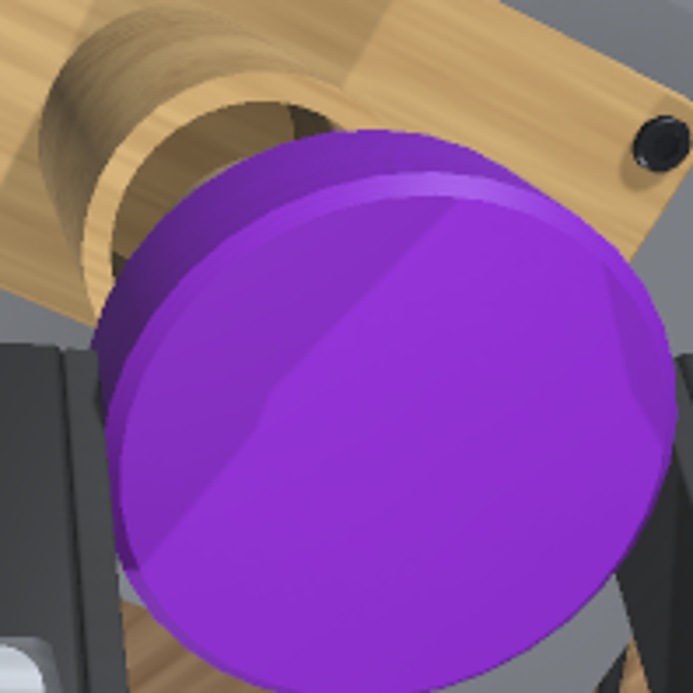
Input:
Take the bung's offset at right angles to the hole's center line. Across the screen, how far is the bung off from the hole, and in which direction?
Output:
1 mm to the left
